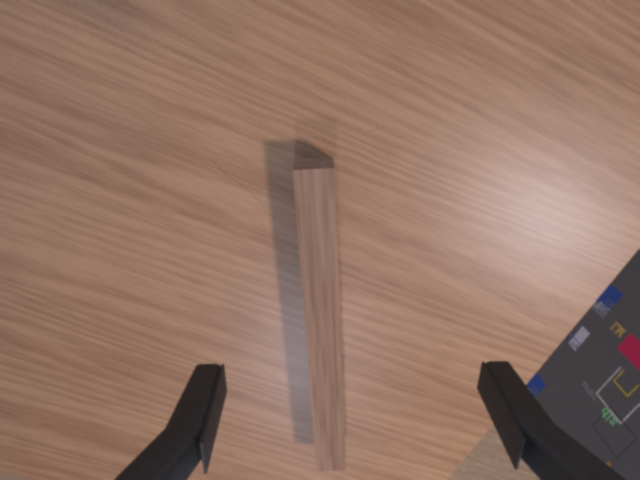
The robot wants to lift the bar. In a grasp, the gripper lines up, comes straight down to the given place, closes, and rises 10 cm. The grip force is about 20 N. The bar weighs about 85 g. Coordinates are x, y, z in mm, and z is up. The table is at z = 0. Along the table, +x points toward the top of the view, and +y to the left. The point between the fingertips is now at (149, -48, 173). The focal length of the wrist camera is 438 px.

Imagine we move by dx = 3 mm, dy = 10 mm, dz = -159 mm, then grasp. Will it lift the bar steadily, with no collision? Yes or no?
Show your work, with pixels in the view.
Open fingertips: (257, 186) and (371, 186)
Their height above the table: 13 mm
Way in: clear.
The fingers overlap it by 11 mm from their tips.
Width at the pads: 23 mm
Once gripped, the pads press on it head-on.
Weight: about 85 g
Center of mass: (323, 334), 109 mm horizontally from the middle of where it's gripped
The pads can hold that.
Answer: Yes

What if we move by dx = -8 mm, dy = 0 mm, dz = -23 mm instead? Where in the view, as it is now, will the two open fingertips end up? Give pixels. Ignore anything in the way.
(241, 345) and (450, 343)

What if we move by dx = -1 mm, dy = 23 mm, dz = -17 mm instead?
(158, 341) and (382, 339)

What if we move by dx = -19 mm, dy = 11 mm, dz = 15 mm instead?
(177, 477) and (444, 474)

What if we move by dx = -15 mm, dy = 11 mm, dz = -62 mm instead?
(230, 301) and (395, 300)

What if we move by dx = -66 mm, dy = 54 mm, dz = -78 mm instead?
(156, 372) and (295, 371)

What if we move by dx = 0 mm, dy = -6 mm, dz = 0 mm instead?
(249, 377) and (501, 374)
